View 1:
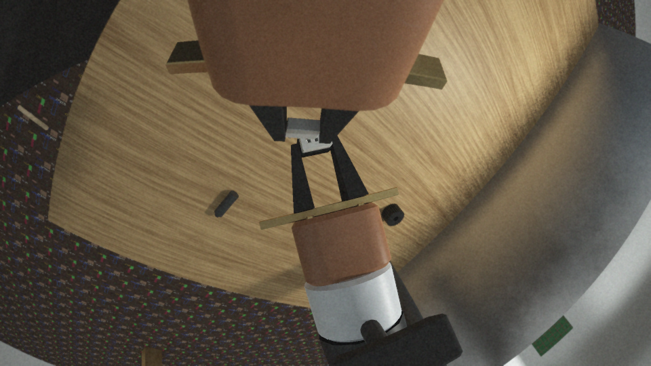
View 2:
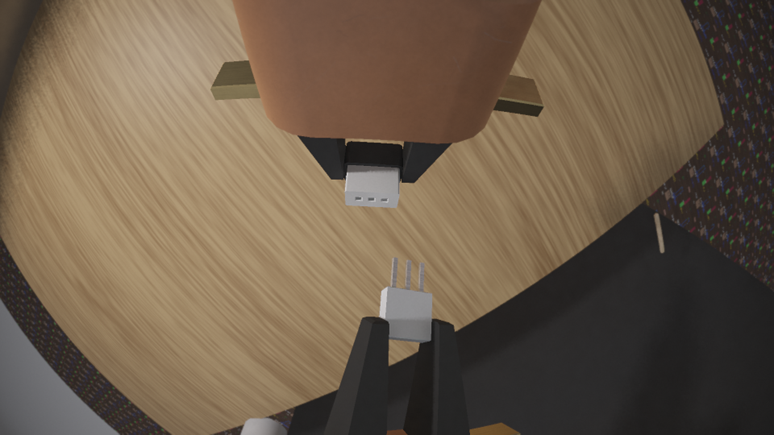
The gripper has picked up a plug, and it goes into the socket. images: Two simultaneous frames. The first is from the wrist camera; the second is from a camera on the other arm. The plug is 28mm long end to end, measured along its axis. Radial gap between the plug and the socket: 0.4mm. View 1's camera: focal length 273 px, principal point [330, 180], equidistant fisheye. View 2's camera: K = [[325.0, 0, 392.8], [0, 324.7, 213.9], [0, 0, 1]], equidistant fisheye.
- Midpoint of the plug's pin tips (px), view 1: [298, 137]
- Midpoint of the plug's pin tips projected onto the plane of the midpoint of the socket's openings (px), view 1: [297, 146]
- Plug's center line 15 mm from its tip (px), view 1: [301, 131]
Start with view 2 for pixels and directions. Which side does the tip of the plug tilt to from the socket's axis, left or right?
Right
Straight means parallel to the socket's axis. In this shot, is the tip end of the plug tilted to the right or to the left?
It's tilted to the right.
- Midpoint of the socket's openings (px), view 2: [371, 199]
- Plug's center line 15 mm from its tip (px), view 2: [406, 301]
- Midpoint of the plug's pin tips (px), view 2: [408, 260]
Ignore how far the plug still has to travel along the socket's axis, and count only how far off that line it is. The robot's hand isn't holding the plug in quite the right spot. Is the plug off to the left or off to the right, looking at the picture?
It's off to the right.
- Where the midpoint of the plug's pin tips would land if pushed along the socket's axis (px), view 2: [407, 198]
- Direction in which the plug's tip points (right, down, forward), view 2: [0.07, -0.87, 0.50]
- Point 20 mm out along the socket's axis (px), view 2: [369, 246]
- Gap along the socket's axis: 25.8 mm
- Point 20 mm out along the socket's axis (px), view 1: [319, 132]
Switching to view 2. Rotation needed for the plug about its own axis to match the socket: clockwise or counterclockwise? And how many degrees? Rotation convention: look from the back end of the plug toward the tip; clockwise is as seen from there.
15 degrees counterclockwise
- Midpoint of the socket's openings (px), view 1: [316, 139]
